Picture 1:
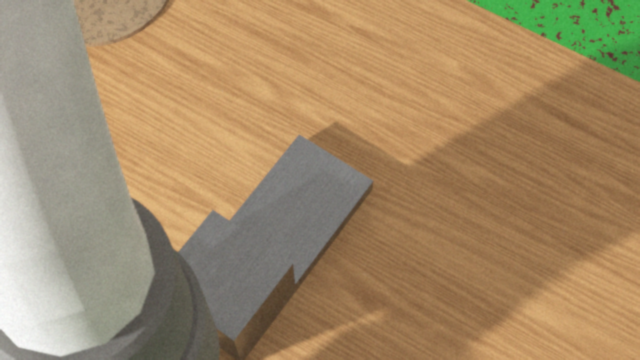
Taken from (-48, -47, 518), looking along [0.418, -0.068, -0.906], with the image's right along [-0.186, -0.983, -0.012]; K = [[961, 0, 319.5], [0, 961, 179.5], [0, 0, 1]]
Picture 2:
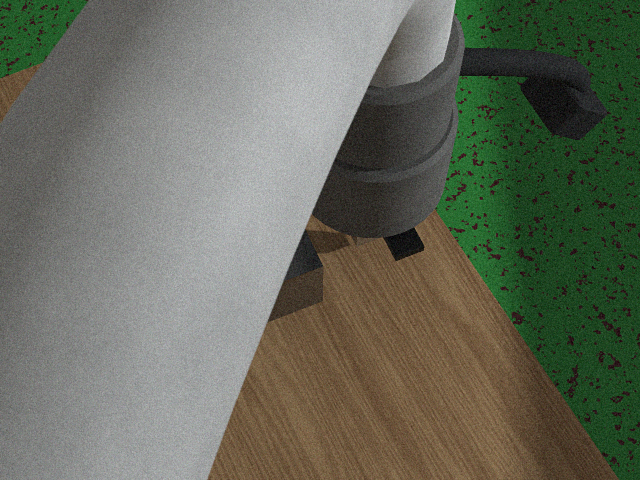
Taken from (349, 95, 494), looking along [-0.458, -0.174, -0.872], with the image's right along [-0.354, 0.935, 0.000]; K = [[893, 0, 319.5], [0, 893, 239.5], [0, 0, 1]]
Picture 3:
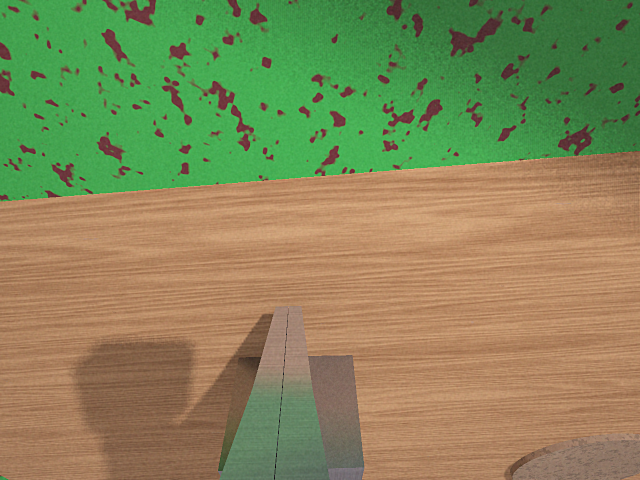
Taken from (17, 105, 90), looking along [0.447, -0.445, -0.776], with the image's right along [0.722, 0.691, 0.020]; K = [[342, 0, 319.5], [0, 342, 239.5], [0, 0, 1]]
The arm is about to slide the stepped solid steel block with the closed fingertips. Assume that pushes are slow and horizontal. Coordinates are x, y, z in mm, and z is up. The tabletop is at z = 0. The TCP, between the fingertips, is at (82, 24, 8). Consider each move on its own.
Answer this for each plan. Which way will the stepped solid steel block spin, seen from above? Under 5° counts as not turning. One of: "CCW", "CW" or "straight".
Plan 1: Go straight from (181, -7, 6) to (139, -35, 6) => straight
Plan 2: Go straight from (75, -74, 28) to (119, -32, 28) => CW
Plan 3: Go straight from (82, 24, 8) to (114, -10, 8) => straight
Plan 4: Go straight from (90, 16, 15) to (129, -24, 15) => straight
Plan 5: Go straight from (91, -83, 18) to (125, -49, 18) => straight
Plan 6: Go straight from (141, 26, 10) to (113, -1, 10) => CCW
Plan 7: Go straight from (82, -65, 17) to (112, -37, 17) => CW
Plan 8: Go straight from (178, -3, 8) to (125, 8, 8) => CCW
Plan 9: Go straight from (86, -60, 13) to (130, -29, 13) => CW
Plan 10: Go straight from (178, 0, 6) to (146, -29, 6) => straight
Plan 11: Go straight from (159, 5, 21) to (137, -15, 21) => CCW
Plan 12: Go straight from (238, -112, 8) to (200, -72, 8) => straight
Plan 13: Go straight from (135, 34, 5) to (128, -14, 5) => CCW
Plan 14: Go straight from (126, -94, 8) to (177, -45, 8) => CCW
